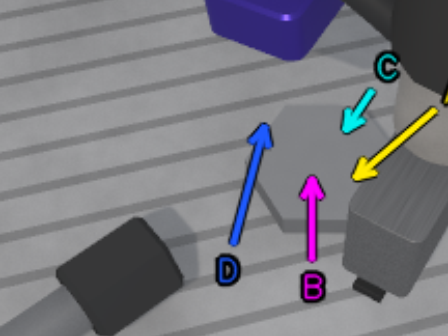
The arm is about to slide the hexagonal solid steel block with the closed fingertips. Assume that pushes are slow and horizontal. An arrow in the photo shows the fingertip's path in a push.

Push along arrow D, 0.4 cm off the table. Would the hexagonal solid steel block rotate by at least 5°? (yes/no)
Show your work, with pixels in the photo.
The push goes from (233, 242) to (264, 127).
In the photo, it goes mostly up.
The center of mass is at (323, 167). Projected to the push's height, it's at (322, 171).
The push's line passes left of the center of mass.
Pushing up, left of the center of mass, turns it clockwise.
Answer: yes
